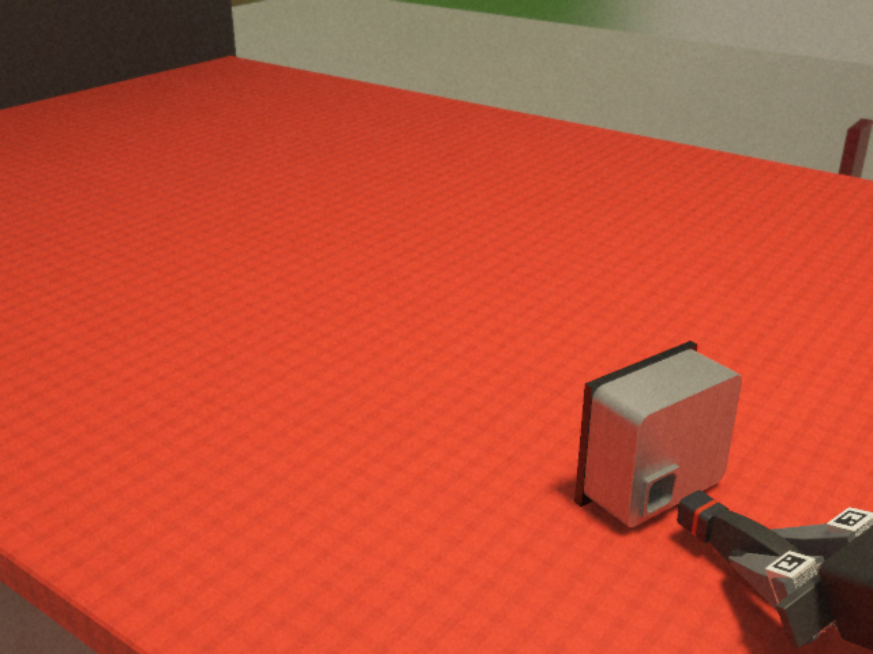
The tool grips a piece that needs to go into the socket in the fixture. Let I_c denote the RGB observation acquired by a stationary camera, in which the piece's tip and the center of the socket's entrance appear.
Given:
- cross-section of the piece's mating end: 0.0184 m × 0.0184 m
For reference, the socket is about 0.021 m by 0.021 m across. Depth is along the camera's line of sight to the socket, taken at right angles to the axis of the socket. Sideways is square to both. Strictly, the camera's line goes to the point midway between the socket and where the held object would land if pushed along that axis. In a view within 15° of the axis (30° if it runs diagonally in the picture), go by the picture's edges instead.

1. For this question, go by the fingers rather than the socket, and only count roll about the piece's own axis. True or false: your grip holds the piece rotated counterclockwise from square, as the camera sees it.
False
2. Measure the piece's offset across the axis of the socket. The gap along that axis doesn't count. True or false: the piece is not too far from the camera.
False
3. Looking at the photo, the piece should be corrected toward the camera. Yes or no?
Yes
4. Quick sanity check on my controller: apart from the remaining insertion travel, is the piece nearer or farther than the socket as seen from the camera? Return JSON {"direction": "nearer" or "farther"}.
{"direction": "farther"}
